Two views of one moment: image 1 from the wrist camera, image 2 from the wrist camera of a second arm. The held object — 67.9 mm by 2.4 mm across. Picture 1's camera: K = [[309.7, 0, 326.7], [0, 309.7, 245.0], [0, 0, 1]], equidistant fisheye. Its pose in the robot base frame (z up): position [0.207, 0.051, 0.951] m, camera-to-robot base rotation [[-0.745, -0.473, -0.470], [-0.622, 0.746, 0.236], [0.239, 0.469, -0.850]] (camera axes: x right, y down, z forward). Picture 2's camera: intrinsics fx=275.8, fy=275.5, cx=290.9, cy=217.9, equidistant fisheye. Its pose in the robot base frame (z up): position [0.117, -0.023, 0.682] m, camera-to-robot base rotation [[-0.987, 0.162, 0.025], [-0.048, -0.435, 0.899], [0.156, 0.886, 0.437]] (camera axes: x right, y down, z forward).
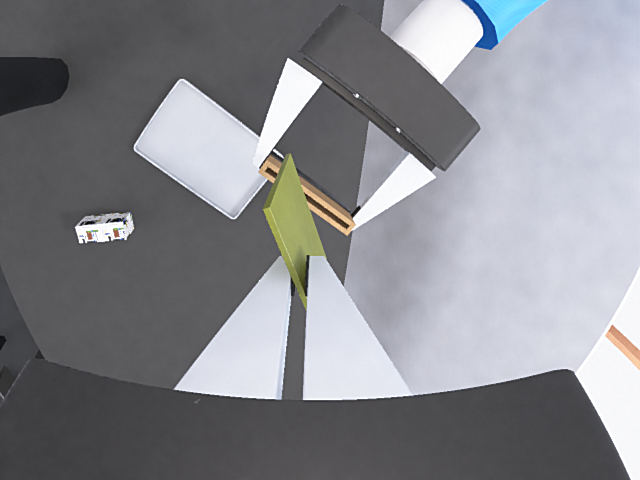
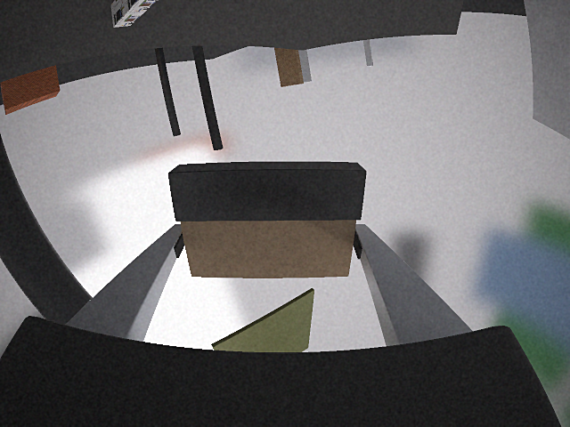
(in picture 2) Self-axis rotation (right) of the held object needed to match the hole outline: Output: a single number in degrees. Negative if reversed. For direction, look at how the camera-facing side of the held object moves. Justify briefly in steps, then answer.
Across its leading end, its midline runs from (212, 345) to (312, 289)
Matched to the hole, that would run from (207, 315) to (326, 314)
So it's rolled about 35° right
=> -35

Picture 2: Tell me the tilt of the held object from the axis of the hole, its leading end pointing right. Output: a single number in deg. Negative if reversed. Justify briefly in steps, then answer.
Leading end at (266, 316)
30 mm back along its center line: (269, 342)
If it were straight, that would be at (268, 348)
The difference has a component of 1.0 px right
At about 1.6 px/mm, that's 1.0 / 1.6 = 0.6 mm
Its back end leans asin(0.6 / 30) = 1° that way, so its leading end points left
=> -1

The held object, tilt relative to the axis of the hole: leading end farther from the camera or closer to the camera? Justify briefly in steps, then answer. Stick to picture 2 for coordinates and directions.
Leading end at (266, 316)
30 mm back along its center line: (269, 342)
If it were straight, that would be at (268, 348)
The difference has a component of 5.8 px farther from the camera
At about 1.22 px/mm, that's 5.8 / 1.22 = 4.8 mm
Its back end leans asin(4.8 / 30) = 9° that way, so its leading end points closer to the camera
=> closer

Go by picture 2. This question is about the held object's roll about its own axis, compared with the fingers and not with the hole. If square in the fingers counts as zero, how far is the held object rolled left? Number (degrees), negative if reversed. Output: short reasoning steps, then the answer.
Across its leading end, its midline runs from (212, 345) to (312, 289)
Square in the fingers, that would run from (224, 357) to (300, 280)
So it's rolled about 17° left
=> 17

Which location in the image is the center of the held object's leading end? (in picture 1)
(307, 209)

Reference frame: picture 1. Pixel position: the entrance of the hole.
(308, 199)

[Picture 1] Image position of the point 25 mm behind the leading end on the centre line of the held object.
(305, 229)

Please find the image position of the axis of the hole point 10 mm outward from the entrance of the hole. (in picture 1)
(309, 202)

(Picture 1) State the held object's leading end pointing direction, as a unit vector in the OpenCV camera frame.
[-0.02, -0.50, 0.86]

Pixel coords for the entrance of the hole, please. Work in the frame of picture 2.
(269, 271)

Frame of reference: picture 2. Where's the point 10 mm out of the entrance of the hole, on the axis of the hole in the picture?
(270, 287)

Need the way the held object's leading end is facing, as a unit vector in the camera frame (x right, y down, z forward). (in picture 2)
[0.01, -0.82, -0.57]

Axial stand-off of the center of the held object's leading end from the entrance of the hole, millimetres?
31.0 mm

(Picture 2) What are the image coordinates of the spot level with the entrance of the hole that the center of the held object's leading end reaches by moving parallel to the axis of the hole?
(263, 271)

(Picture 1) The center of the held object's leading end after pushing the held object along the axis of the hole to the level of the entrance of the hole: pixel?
(305, 196)
